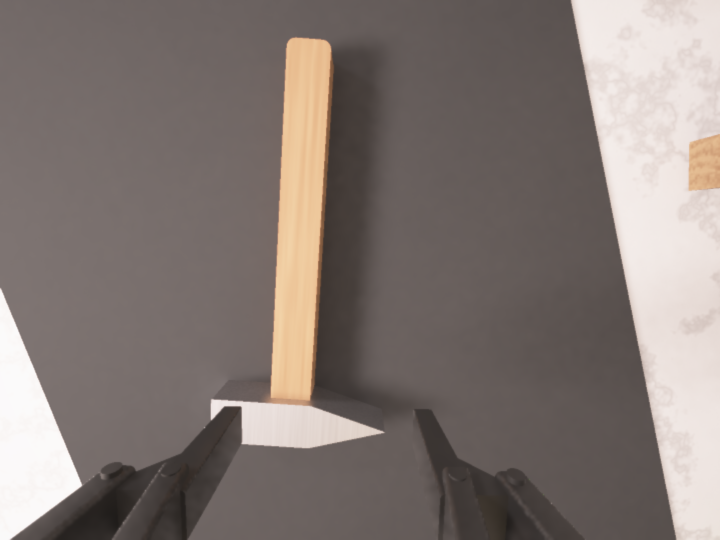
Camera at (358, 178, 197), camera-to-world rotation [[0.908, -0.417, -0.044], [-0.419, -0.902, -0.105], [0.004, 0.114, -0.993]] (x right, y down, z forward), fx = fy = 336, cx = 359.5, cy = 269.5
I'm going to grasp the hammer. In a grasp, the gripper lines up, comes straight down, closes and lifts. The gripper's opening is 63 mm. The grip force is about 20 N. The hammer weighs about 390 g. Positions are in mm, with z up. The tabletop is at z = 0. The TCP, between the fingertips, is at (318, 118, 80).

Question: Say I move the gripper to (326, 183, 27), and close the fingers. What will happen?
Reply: The fingers miss it, and close on air.

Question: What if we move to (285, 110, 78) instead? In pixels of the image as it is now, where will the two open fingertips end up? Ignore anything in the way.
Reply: (176, 473) and (341, 475)

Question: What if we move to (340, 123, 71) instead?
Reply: (294, 377) and (455, 380)

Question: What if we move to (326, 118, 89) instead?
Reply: (253, 430) and (437, 433)

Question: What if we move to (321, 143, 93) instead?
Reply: (199, 378) and (395, 381)

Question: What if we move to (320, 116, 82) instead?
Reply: (247, 429) and (420, 432)

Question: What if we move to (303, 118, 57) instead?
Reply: (229, 408) and (373, 410)

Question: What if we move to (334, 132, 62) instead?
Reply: (276, 355) and (428, 358)
